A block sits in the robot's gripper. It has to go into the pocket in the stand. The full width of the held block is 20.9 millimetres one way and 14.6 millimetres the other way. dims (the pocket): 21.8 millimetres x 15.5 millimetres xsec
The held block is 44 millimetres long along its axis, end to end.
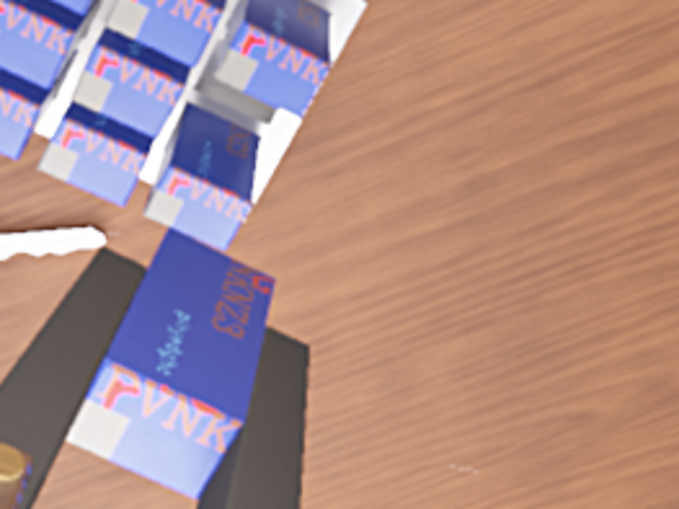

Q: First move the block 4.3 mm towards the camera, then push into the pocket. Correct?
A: Not yet. Tilt the block's rear end 4.3 degrees right and 4.4 degrees away from the camera, pivoting on its leading end. Then make that move, and push it straight in.
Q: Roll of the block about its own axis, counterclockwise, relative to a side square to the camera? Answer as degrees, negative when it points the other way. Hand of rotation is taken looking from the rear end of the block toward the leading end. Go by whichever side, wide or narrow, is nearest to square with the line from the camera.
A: -8.3
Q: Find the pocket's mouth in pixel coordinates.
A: [244, 83]
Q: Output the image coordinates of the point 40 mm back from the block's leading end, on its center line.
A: [158, 415]
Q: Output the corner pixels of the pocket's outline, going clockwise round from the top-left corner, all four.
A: [218, 38], [297, 76], [270, 126], [192, 89]
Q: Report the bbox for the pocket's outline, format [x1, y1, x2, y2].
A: [192, 38, 297, 126]
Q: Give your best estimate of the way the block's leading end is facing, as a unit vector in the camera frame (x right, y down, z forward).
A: [0.01, -0.33, 0.94]
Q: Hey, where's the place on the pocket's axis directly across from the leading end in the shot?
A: [211, 263]
